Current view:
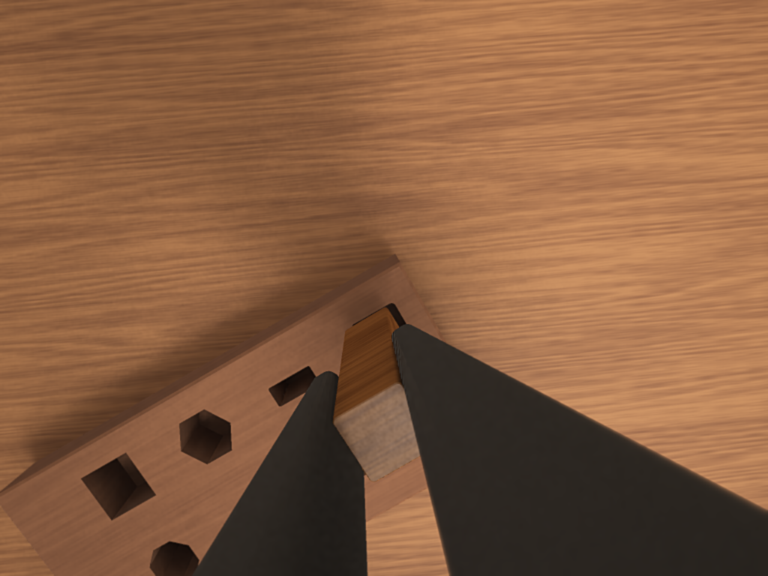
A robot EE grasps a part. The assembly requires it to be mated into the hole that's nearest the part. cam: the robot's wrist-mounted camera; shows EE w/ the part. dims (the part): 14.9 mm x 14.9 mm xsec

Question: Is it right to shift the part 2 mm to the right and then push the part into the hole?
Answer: Yes. It's already straight, so go ahead.
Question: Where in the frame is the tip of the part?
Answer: x=377, y=339
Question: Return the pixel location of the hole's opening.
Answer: x=384, y=334
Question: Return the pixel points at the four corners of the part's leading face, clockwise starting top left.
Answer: x=343, y=331, x=386, y=306, x=411, y=347, x=369, y=371
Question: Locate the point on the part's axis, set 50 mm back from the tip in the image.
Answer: x=382, y=398
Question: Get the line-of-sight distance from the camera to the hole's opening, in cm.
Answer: 18.2 cm
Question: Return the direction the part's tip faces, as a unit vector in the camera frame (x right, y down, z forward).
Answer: [-0.03, -0.18, 0.98]
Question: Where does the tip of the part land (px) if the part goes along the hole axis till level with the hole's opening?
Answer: x=377, y=334
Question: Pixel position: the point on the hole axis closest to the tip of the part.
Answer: x=385, y=340
